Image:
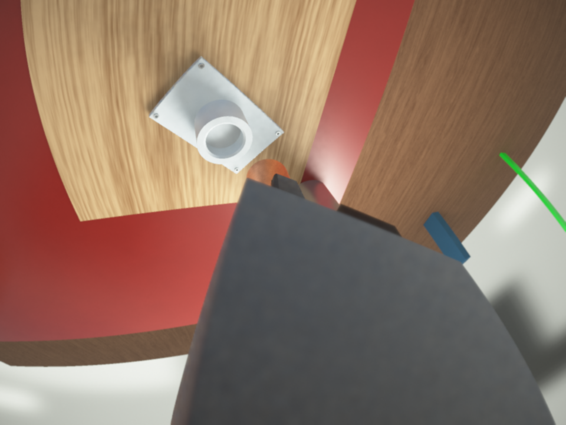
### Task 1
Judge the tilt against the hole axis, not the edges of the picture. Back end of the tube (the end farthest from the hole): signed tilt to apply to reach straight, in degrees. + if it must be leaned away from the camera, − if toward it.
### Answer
19°
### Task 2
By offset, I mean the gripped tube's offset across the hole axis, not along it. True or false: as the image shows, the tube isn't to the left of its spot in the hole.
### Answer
True
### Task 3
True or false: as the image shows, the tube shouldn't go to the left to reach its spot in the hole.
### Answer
False
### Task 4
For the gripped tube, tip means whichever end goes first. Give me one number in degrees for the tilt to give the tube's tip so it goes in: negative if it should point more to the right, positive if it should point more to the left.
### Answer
+6°
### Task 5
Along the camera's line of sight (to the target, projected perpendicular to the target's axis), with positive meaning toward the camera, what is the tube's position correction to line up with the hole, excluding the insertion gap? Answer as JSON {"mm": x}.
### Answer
{"mm": 18}
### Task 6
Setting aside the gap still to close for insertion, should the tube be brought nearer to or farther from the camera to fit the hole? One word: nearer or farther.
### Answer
nearer
